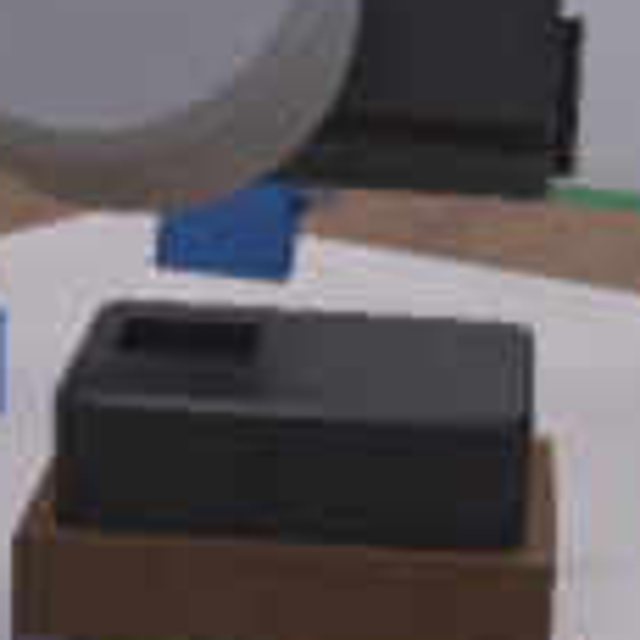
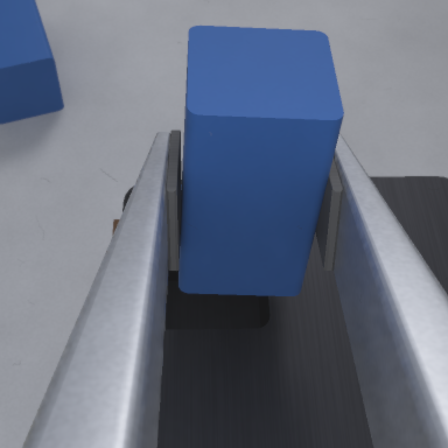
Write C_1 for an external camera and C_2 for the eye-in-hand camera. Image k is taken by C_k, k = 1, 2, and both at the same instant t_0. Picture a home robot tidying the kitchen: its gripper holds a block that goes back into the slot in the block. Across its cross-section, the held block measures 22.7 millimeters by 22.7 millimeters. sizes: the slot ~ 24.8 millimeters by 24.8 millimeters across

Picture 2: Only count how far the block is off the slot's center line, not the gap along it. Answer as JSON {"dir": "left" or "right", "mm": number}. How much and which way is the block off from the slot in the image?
{"dir": "right", "mm": 6.1}

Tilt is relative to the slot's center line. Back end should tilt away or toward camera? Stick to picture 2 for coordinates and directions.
toward

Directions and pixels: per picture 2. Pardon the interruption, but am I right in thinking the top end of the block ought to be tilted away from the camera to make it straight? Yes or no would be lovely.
No

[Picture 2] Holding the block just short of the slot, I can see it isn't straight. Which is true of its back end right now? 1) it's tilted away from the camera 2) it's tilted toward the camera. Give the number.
1

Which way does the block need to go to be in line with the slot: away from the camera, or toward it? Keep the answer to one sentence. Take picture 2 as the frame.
It needs to go away from the camera.

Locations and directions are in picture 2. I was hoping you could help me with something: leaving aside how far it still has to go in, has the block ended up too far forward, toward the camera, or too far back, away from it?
forward

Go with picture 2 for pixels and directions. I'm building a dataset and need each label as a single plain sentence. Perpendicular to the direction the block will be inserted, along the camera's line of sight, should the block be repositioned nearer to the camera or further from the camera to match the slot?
It should be repositioned further from the camera.

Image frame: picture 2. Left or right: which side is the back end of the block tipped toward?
Right

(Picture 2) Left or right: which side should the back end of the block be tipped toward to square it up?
Left
